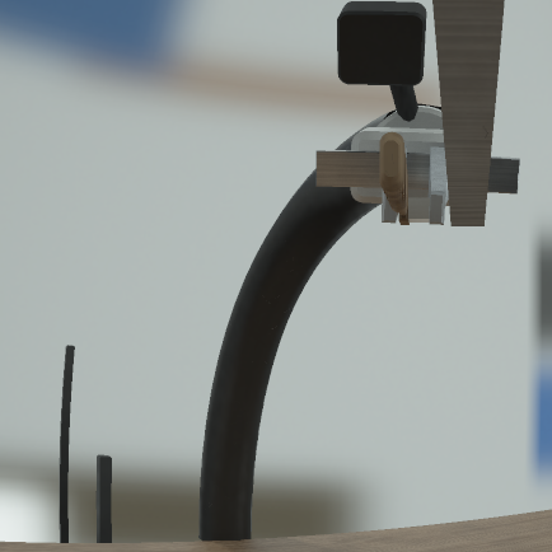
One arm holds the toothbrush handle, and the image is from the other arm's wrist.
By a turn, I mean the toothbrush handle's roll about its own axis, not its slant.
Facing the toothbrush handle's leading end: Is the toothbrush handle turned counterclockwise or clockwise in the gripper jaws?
counterclockwise
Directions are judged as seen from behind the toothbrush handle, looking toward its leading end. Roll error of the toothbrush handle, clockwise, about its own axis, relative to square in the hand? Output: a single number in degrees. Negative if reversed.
+2.8
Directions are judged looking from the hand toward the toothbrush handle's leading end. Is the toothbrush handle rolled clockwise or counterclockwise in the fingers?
clockwise
